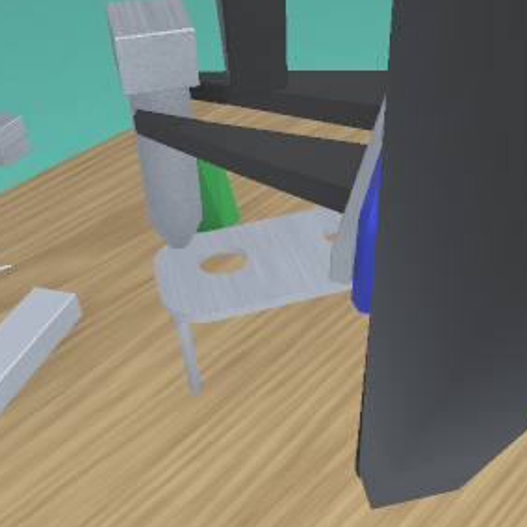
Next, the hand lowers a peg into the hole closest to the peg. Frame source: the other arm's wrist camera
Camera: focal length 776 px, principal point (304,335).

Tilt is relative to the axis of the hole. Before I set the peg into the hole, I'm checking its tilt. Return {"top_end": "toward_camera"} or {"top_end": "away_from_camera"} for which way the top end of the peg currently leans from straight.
{"top_end": "toward_camera"}

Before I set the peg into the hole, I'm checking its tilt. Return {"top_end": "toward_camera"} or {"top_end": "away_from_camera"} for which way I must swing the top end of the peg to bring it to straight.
{"top_end": "away_from_camera"}

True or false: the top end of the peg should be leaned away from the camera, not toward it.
True

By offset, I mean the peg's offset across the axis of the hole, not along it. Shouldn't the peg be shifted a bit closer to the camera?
No

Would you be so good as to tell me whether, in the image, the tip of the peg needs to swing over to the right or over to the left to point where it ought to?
It needs to swing 3° over to the right.

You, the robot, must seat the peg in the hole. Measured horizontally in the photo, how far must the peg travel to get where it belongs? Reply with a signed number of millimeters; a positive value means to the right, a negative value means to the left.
+15.2 mm

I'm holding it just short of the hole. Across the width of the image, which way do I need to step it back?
To the right.
